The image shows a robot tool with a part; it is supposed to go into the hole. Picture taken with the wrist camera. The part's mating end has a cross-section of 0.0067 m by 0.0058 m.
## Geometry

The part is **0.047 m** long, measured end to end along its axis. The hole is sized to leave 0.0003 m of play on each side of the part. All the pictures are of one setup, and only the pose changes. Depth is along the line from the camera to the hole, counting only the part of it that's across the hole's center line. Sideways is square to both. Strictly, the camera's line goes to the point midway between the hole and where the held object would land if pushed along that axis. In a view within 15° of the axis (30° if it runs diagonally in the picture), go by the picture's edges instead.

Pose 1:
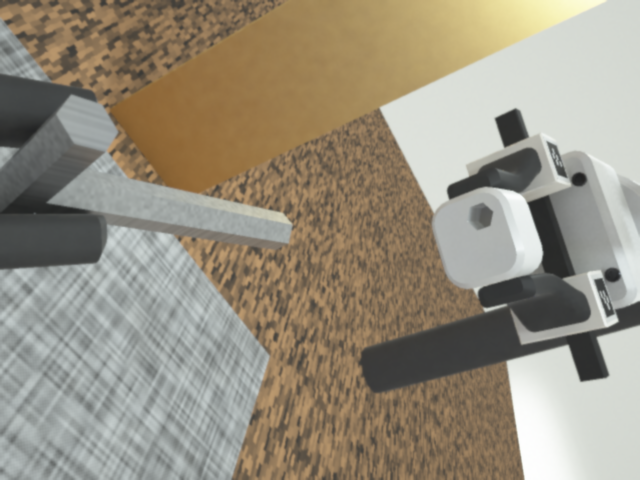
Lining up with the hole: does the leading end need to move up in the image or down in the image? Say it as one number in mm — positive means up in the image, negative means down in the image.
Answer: +4.4

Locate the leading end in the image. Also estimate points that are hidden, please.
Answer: (280, 231)

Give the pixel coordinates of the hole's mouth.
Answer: (479, 216)

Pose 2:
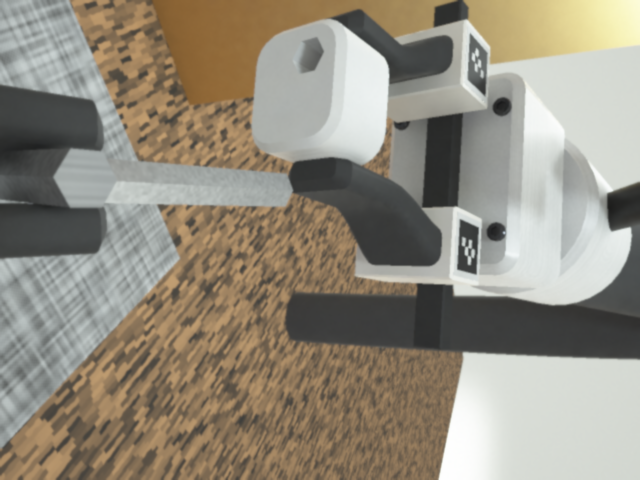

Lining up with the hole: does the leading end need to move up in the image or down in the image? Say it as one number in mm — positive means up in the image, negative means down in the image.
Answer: +23.7

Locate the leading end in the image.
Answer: (280, 190)

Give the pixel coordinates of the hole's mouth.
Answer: (307, 55)

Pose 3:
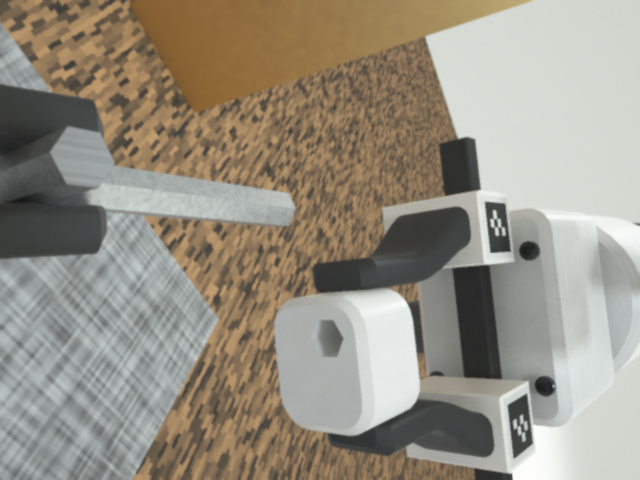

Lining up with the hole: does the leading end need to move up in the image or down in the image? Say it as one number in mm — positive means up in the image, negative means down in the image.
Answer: -23.2

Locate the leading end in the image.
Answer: (283, 210)

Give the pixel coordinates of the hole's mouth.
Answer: (327, 338)

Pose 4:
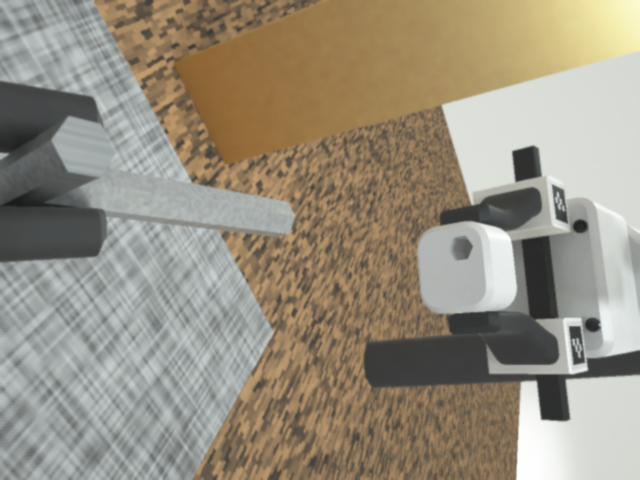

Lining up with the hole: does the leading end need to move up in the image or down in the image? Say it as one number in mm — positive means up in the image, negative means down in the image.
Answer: -0.3

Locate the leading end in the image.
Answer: (283, 219)

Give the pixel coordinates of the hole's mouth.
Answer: (460, 248)

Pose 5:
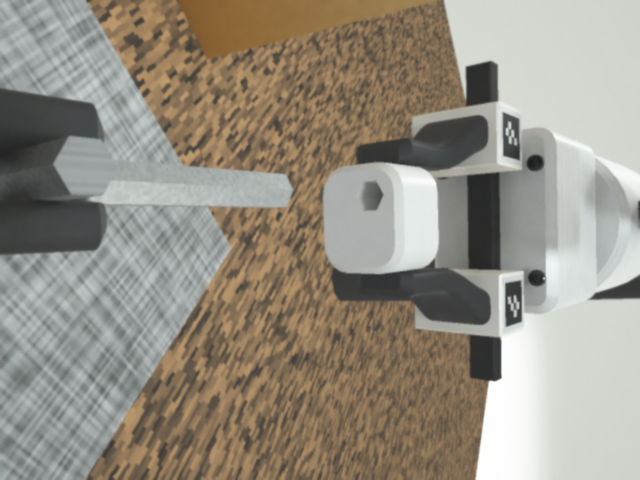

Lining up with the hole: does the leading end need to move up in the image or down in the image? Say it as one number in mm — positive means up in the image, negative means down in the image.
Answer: 0.0

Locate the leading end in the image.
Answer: (280, 191)

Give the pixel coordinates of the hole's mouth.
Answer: (369, 195)

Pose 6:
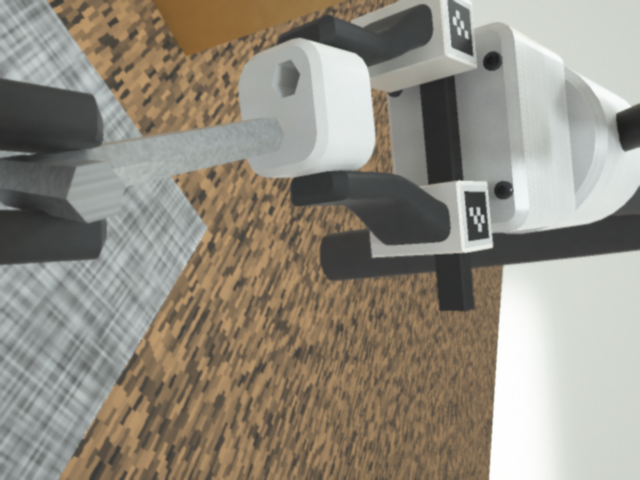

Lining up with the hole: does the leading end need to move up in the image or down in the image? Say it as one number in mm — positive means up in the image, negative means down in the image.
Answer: +9.8

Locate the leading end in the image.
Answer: (272, 133)

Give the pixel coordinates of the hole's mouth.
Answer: (285, 79)

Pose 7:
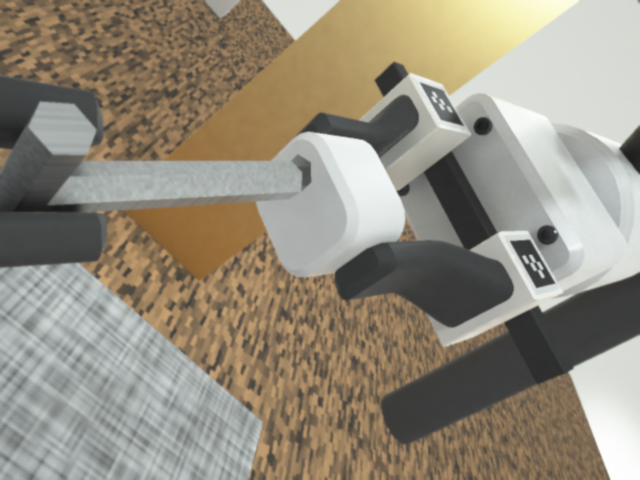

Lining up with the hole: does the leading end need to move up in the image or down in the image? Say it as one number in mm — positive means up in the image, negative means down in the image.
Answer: +1.2

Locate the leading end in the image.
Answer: (291, 180)

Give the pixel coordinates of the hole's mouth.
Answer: (298, 173)

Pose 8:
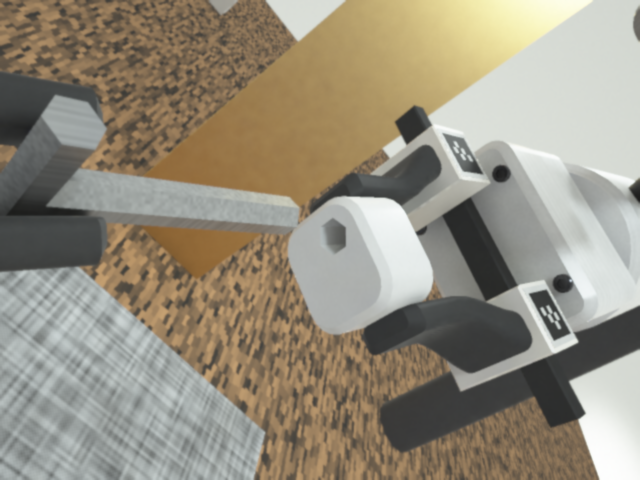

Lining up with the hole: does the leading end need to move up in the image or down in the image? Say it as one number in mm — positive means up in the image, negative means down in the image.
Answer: -4.0

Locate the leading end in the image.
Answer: (288, 216)

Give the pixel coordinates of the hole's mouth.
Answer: (332, 236)
